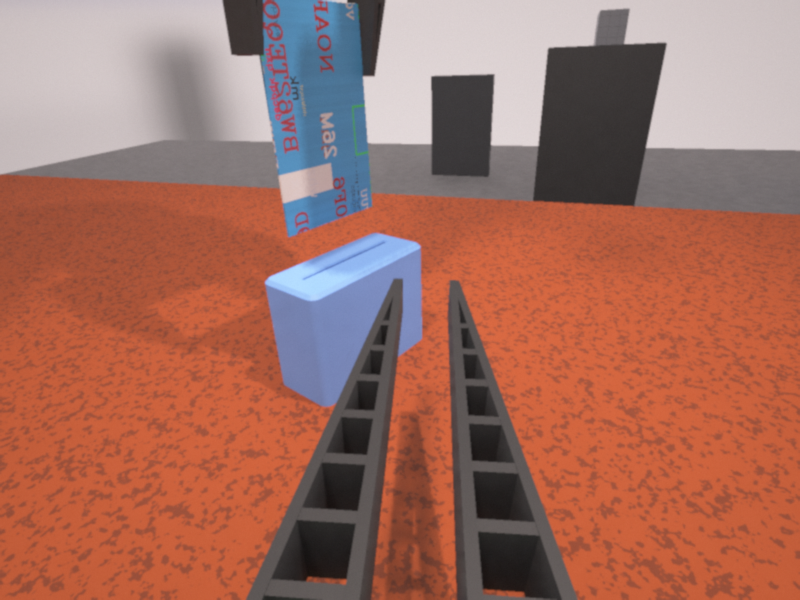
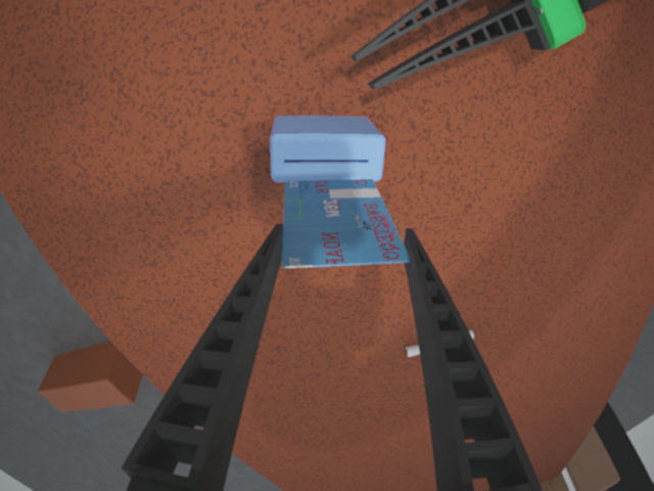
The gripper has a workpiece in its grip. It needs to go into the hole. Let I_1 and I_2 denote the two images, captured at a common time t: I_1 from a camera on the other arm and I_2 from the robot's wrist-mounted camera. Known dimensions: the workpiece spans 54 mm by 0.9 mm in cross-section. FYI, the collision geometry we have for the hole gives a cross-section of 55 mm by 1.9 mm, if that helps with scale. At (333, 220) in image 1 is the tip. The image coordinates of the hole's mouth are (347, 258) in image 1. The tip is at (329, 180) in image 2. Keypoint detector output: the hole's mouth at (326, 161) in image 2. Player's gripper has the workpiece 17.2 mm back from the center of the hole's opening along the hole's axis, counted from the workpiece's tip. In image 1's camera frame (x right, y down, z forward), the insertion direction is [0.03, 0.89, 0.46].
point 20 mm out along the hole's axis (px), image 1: (343, 216)
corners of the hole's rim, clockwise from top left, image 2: (284, 160), (367, 160), (367, 162), (284, 162)
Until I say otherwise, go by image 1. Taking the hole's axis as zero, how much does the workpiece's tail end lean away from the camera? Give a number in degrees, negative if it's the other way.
1
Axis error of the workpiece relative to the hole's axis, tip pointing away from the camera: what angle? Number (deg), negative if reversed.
-1
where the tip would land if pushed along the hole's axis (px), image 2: (326, 170)
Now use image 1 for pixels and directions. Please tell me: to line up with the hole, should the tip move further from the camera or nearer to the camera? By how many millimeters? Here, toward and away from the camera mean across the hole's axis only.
nearer, 4.6 mm
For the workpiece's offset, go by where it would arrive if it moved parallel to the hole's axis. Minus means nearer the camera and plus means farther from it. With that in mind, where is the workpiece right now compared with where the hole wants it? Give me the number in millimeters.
+4.6 mm
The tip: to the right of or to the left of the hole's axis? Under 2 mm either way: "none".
left
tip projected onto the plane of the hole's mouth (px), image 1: (337, 255)
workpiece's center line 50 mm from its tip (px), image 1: (320, 102)
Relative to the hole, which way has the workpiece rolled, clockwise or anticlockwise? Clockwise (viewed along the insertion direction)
anticlockwise
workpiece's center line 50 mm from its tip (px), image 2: (338, 221)
